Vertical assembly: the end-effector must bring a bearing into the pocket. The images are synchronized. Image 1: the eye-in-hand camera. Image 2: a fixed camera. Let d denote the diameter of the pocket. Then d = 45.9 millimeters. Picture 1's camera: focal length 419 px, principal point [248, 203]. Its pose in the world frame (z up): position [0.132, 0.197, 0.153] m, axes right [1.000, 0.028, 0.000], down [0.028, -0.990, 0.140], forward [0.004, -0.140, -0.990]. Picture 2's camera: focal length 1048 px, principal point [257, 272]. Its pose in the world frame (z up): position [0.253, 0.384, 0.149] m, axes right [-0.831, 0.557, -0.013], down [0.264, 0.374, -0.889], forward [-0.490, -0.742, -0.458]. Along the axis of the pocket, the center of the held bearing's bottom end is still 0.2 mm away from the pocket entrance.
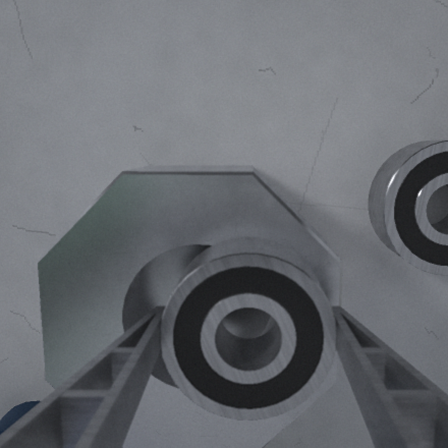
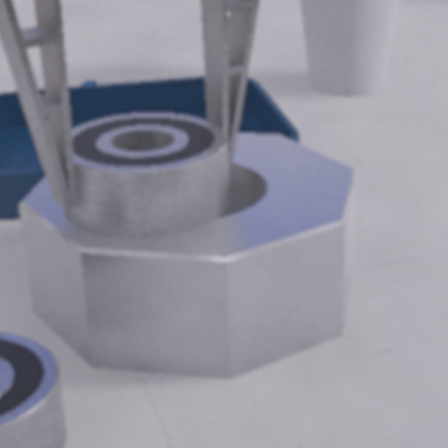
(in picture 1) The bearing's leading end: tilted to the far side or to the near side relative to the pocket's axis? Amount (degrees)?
0°
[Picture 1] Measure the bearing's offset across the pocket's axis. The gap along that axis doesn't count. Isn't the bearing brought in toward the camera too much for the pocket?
Yes
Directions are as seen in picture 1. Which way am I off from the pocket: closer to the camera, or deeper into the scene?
Closer to the camera.
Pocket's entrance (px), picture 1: [199, 319]
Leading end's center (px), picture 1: [248, 311]
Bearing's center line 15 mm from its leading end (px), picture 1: [248, 334]
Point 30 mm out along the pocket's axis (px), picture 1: [184, 375]
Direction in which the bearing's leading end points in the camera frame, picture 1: [0.00, -0.14, 0.99]
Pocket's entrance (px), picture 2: [186, 188]
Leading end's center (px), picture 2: [146, 203]
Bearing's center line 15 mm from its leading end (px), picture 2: [143, 151]
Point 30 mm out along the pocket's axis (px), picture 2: [181, 84]
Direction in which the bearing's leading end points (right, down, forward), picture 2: [0.01, 0.89, 0.46]
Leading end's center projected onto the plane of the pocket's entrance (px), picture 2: [146, 203]
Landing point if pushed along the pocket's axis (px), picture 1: [248, 311]
